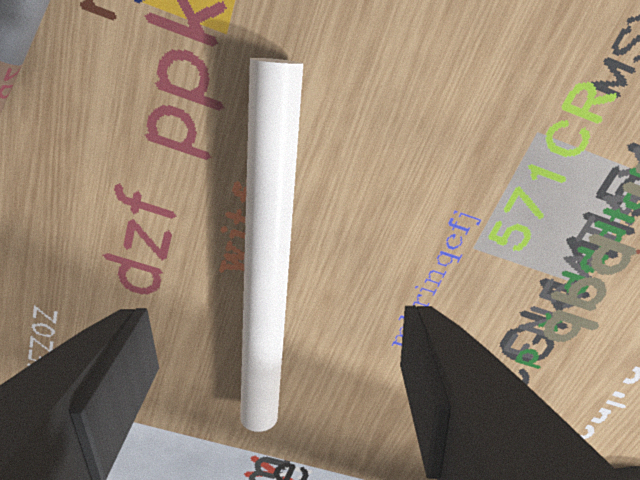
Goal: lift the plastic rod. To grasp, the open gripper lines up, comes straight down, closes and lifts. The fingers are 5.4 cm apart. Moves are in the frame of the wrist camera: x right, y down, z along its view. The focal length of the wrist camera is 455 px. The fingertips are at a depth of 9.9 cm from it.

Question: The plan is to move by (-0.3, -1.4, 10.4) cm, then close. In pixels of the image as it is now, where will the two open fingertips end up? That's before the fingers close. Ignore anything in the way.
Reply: (232, 256) and (353, 255)

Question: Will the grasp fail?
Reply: No.
